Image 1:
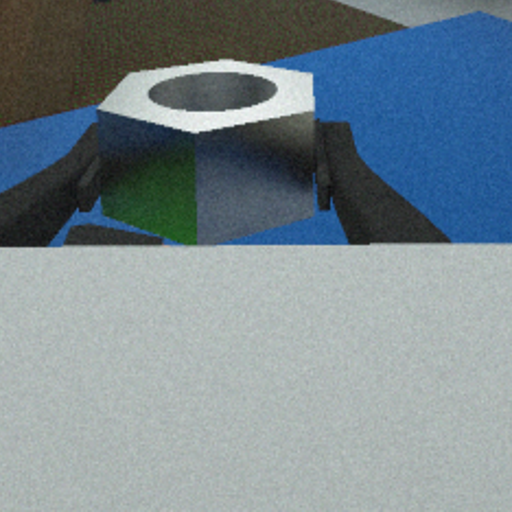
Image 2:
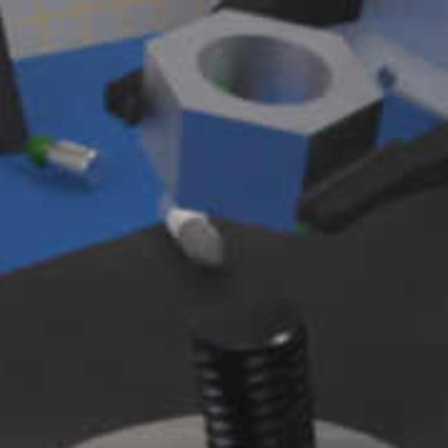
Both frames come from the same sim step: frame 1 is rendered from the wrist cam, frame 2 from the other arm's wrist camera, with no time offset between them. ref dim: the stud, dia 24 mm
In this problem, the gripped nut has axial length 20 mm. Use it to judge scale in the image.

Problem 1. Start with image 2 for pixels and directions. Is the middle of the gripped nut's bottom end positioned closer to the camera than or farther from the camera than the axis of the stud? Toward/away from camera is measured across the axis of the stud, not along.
farther
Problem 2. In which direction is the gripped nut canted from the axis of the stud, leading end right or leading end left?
left
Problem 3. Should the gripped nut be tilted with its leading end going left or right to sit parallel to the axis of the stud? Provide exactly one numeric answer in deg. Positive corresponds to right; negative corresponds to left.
11
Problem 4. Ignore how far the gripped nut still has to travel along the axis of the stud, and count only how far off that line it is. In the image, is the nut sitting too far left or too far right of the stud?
Right
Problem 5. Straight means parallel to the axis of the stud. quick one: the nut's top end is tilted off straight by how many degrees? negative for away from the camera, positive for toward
+11°
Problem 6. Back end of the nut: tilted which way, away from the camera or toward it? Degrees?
Toward the camera, 11°
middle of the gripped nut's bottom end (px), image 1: [215, 189]
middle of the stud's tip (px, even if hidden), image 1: [185, 295]
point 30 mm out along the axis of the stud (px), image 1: [219, 168]
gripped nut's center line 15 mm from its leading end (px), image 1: [213, 116]
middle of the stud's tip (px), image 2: [247, 318]
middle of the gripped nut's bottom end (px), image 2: [253, 168]
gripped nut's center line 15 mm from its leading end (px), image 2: [262, 96]
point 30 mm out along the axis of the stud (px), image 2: [230, 174]
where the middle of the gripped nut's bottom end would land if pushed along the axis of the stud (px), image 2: [268, 304]
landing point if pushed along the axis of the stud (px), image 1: [180, 316]
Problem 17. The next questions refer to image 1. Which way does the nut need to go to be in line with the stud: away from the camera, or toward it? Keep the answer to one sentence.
It needs to go away from the camera.
